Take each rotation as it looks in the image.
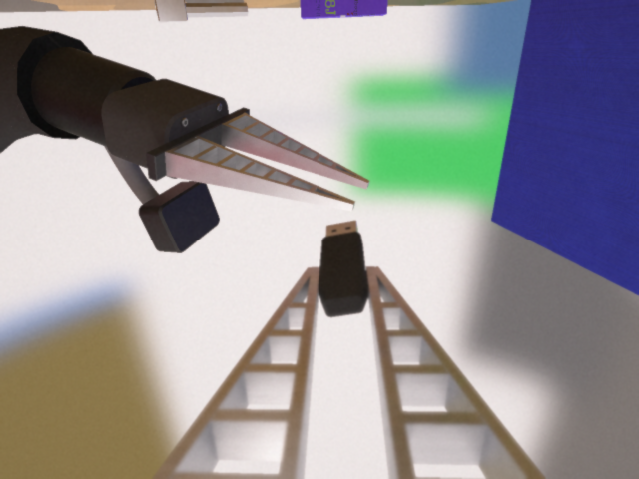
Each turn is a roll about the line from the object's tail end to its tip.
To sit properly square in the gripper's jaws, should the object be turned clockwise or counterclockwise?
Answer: clockwise
